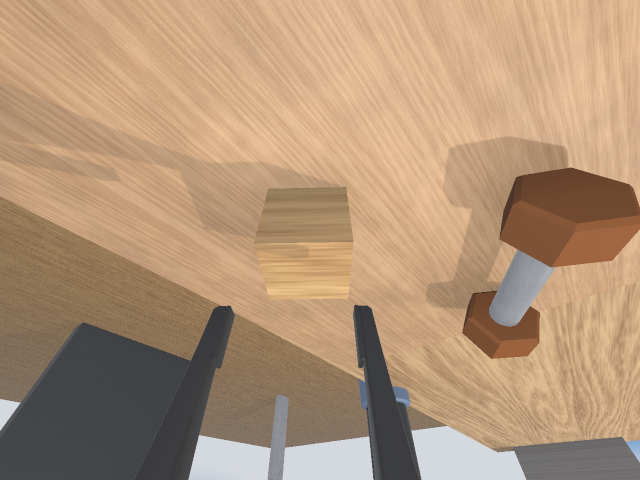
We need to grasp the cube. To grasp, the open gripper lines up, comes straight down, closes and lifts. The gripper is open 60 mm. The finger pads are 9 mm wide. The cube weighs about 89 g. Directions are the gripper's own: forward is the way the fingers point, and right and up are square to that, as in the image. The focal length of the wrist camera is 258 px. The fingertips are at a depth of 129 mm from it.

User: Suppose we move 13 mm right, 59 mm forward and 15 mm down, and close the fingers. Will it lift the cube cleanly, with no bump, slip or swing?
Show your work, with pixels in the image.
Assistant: Open fingertips: (276, 247) and (362, 246)
Their height above the table: 23 mm
Way in: a finger hits the cube at (269, 284).
Answer: No.
